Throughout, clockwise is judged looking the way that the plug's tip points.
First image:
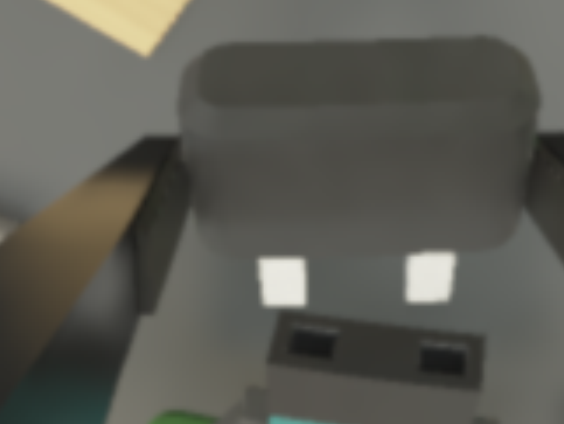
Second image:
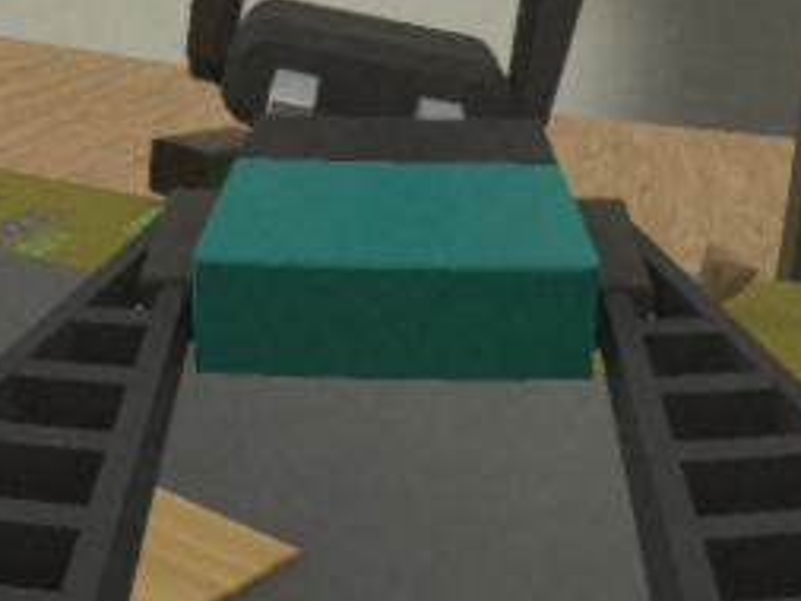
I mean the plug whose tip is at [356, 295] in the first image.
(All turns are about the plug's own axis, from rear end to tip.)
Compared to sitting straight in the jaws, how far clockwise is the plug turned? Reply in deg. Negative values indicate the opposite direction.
0
